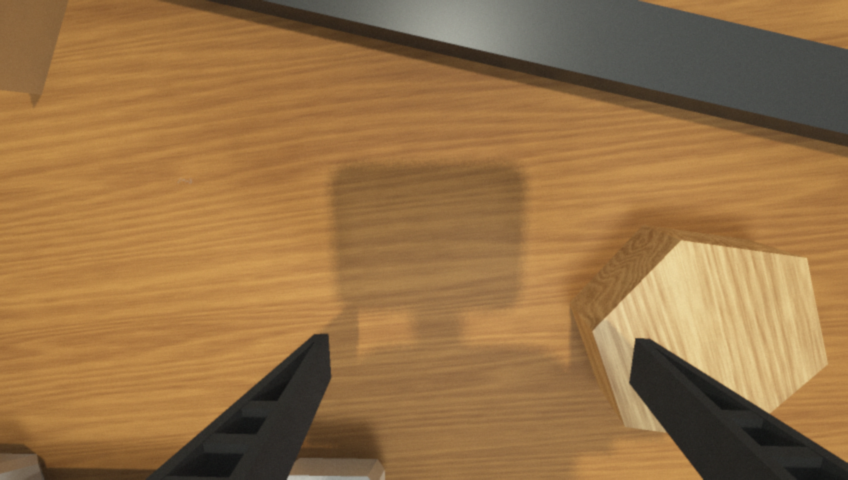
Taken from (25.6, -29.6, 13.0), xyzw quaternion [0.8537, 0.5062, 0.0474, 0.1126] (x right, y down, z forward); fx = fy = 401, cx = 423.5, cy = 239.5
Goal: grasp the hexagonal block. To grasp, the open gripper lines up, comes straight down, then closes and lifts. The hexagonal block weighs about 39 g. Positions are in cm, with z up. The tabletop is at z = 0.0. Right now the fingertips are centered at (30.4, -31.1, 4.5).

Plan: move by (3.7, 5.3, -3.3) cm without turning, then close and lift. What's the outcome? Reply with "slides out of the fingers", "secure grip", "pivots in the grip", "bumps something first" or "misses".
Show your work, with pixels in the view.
Open fingertips: (561, 323) and (791, 326)
Their height above the table: 1.2 cm
Way in: a finger hits the hexagonal block at (818, 324).
Answer: bumps something first

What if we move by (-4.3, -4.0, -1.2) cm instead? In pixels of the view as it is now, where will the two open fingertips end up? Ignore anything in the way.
(124, 263) and (394, 265)

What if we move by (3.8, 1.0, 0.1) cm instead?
(444, 462) and (733, 469)
